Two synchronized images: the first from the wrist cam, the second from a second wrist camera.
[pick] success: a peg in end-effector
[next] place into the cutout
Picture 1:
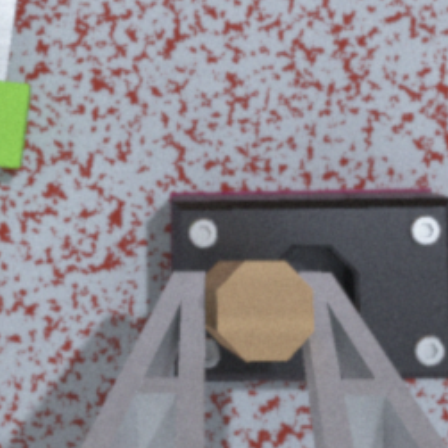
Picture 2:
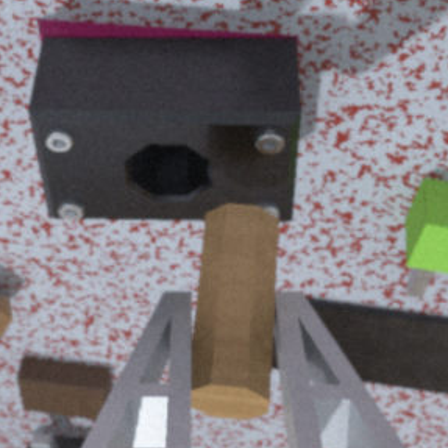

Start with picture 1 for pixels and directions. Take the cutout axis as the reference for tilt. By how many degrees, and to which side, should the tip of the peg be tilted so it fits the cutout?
4° to the right
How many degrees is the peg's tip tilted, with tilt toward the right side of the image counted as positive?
-4°
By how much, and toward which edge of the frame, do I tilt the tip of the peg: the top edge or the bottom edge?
6° toward the top edge
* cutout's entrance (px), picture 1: [312, 292]
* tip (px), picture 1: [236, 301]
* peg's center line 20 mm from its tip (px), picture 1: [252, 306]
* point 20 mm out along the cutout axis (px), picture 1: [326, 310]
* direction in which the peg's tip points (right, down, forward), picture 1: [-0.06, 0.19, 0.98]
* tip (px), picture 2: [242, 224]
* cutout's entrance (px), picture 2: [168, 173]
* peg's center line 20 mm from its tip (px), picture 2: [233, 325]
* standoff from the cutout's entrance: 11.7 mm
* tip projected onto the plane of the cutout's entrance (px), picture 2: [241, 175]
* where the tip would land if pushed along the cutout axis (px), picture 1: [232, 292]
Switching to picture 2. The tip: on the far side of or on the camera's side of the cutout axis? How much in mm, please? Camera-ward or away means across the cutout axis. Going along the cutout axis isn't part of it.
0.1 mm to the camera's side
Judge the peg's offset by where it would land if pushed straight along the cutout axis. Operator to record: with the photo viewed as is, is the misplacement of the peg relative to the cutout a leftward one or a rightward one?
Rightward
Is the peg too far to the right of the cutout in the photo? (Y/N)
Y
